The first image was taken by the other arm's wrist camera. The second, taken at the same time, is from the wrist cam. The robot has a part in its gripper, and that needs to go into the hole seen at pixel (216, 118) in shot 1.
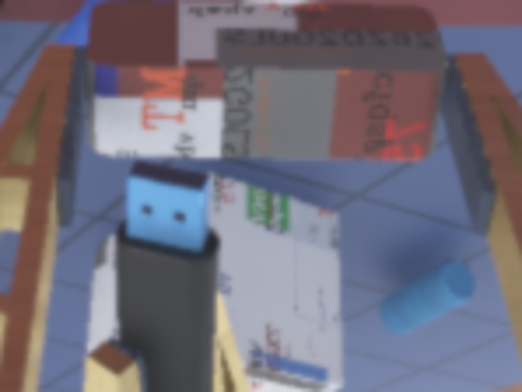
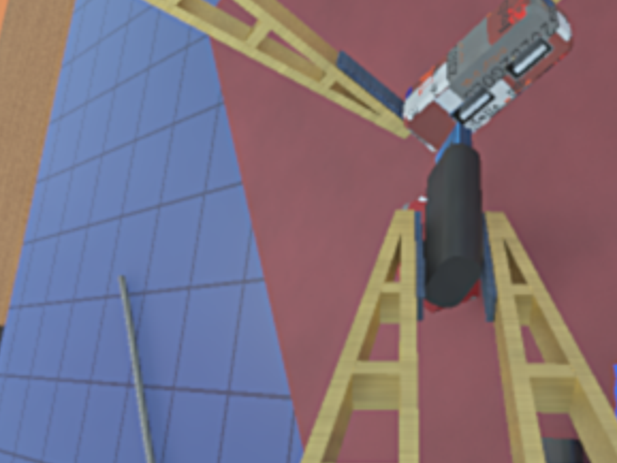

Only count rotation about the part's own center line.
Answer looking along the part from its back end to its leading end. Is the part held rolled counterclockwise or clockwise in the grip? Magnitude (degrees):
25° clockwise

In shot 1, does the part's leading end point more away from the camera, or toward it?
Toward
